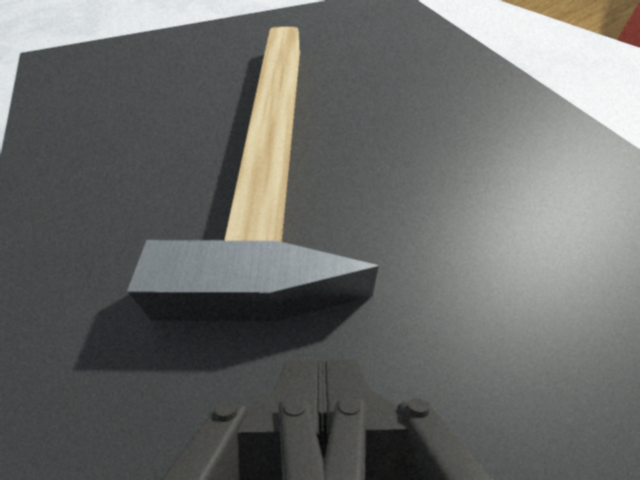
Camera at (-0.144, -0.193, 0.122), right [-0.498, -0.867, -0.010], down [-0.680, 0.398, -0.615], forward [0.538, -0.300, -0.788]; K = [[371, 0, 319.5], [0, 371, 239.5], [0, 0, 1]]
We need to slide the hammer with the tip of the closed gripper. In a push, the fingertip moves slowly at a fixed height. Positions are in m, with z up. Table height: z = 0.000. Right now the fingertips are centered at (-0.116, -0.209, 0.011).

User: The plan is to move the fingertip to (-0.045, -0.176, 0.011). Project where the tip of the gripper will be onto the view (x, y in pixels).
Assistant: (148, 260)

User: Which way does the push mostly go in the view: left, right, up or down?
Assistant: left

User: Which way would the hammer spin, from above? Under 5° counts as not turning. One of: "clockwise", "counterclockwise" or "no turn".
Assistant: clockwise

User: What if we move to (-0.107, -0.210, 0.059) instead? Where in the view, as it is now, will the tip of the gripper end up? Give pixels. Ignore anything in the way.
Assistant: (305, 272)
